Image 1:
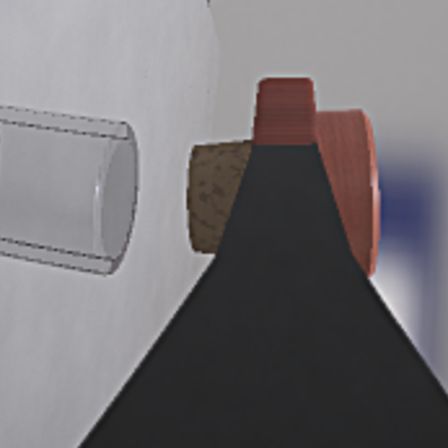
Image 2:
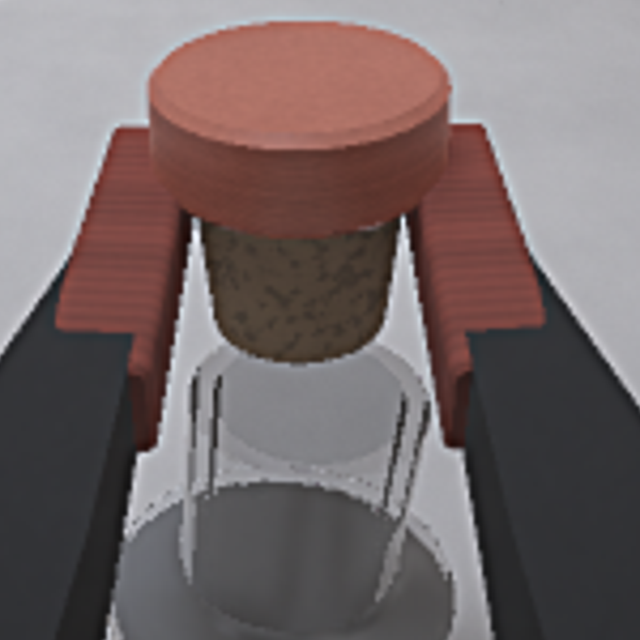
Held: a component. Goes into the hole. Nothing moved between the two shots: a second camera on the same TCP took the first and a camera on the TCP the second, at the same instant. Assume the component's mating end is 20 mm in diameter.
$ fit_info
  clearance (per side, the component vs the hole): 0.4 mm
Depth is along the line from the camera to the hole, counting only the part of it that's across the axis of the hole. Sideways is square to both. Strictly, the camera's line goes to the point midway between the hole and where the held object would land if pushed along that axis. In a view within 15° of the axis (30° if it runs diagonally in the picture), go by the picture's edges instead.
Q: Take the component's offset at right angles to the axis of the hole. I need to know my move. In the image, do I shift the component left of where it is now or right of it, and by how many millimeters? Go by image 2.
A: Right of it, 2.2 mm
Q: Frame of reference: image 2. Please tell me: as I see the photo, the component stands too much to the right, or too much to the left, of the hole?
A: Too much to the left
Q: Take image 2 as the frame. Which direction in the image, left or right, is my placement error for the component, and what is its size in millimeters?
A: Left, 2.2 mm
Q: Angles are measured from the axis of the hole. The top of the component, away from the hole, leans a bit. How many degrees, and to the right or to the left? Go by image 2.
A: 5° to the left
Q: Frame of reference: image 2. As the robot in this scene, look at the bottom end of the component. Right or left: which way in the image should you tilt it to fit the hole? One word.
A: left
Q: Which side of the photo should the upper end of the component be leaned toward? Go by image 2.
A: The right.
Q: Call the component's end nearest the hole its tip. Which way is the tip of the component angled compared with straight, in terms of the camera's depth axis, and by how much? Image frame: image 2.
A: Toward the camera, 3°
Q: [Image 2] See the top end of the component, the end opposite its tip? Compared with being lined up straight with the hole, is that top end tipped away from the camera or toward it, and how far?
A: Away from the camera, 3 degrees.
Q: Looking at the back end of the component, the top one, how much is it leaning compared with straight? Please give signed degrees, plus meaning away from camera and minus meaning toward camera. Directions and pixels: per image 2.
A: +3°
